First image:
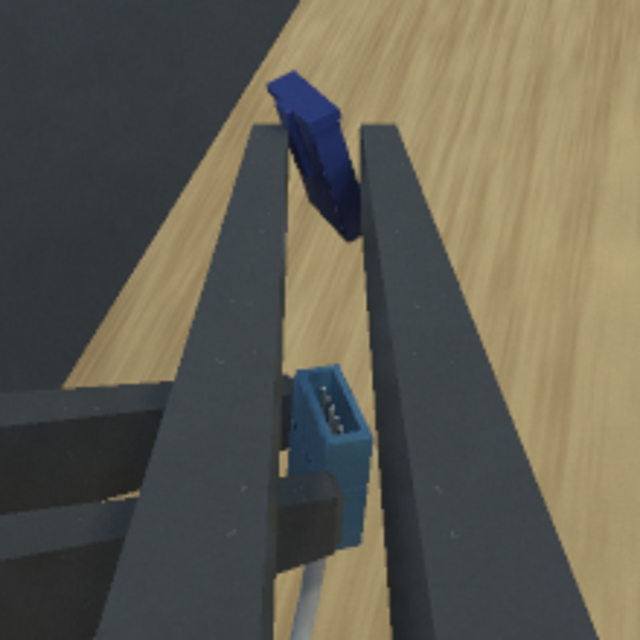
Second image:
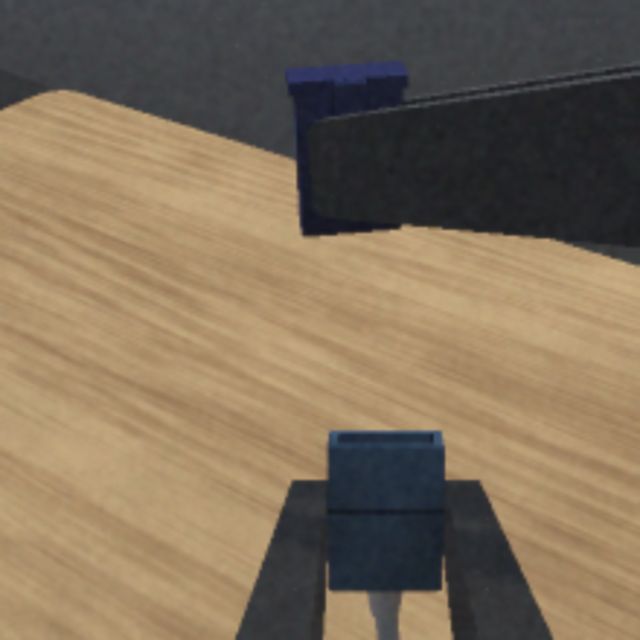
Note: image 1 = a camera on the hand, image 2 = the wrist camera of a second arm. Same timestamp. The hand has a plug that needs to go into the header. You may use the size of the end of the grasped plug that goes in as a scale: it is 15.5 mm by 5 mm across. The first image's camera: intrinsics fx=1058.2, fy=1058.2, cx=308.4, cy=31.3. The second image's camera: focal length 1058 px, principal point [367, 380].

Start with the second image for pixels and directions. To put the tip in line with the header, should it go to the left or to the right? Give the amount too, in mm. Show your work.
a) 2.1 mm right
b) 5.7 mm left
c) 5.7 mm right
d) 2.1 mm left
Tip at [350, 226], header at [385, 438]
Gap along the axis ≈ 34.9 mm
Pushed straight in, it lands at [351, 437]
Its miss has a component of 34.5 px to the left
Scale that way ≈ 6.05 px/mm
Offset = 34.5 / 6.05 = 5.7 mm
So: c
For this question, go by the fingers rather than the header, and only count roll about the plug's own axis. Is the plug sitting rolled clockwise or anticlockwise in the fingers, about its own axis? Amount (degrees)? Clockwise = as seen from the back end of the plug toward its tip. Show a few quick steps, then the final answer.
Across its tip, its midline runs from [300, 230] to [399, 222]
Square in the fingers, that would run from [303, 220] to [398, 233]
So it's rolled about 26° anticlockwise
So: 26 degrees anticlockwise
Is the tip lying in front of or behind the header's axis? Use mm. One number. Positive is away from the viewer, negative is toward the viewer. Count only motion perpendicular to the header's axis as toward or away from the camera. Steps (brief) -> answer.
The second image: tip at [350, 226], header at [385, 438]
The first image: tip at [340, 216], header at [333, 401]
Let g be the gap along the axis, d the offset away from the second image's camera, and s the offset to the right in the second image
s ≈ -5.7 mm
In the second image it looks 32.8 mm out along the axis: 0.94 g + 0.35 d + 0.01 s = 32.8
In the first image it looks -1.8 mm across the axis (right is positive): 0.93 d + 0.37 s = -1.8
Solving: g = 34.8 mm, d = 0.3 mm
So: 0.3
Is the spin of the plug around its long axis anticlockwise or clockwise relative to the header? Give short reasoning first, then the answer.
Across its tip, its midline runs from [300, 230] to [399, 222]
Matched to the header, that would run from [300, 227] to [400, 226]
So it's rolled about 8° anticlockwise
So: anticlockwise
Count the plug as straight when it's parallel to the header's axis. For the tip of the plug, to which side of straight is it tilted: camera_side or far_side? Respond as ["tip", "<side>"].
["tip", "far_side"]
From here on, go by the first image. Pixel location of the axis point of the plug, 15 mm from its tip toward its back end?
[317, 145]
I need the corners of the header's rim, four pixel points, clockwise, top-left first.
[306, 373], [333, 369], [361, 430], [332, 435]
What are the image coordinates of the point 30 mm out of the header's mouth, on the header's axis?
[346, 259]
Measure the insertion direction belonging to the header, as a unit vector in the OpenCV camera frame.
[-0.07, 0.92, 0.39]
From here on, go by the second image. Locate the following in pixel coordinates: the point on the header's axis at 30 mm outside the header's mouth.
[386, 258]
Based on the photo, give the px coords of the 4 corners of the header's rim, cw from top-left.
[338, 432], [432, 432], [434, 443], [337, 443]
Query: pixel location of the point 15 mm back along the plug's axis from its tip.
[348, 136]
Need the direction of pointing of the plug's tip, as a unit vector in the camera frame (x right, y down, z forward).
[0.01, 0.80, 0.60]
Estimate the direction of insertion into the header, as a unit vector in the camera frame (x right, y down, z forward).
[0.00, 0.96, 0.29]
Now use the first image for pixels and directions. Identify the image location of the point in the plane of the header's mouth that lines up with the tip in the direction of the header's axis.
[325, 379]
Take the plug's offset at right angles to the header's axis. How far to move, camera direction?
5.4 mm toward the camera.
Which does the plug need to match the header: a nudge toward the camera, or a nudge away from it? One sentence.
It needs a nudge toward the camera.
